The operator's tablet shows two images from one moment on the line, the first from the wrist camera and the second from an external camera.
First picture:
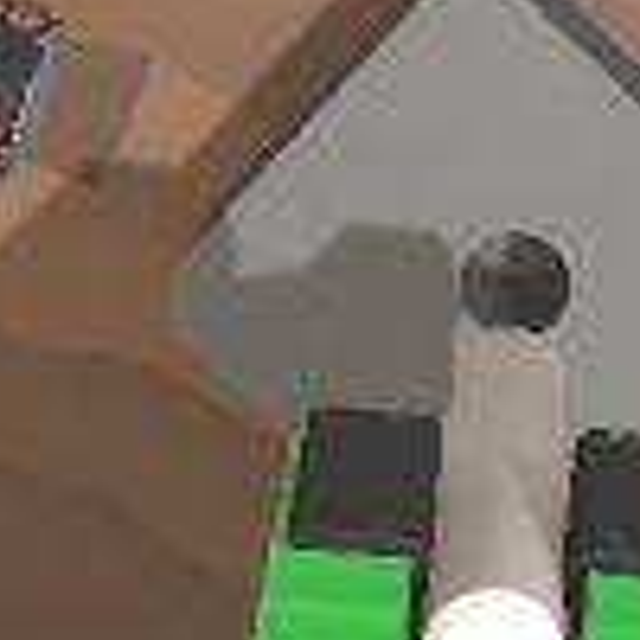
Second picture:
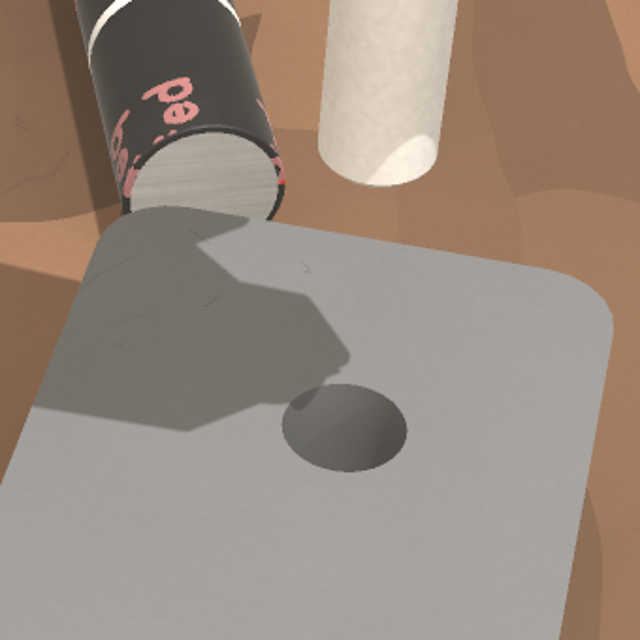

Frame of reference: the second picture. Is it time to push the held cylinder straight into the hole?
Yes. It's lined up and straight, so push it straight in.

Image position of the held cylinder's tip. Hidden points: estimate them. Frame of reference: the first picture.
[509, 375]

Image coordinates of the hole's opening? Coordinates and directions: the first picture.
[515, 285]

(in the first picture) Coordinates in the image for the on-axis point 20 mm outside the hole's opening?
[511, 344]

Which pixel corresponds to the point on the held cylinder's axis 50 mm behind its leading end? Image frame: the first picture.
[496, 594]

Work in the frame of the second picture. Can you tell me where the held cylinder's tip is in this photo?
[376, 158]

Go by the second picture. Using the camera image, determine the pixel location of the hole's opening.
[344, 427]

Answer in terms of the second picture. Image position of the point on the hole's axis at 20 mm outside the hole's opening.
[362, 257]

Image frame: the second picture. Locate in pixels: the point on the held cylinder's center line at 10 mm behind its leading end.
[387, 55]

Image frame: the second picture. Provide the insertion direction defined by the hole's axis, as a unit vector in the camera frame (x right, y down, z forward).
[-0.03, 0.63, 0.77]

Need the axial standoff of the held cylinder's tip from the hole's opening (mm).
30.3 mm

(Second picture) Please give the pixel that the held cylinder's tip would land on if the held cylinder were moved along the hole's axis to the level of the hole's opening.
[346, 426]

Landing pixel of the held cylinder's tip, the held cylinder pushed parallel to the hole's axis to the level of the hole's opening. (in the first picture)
[514, 283]
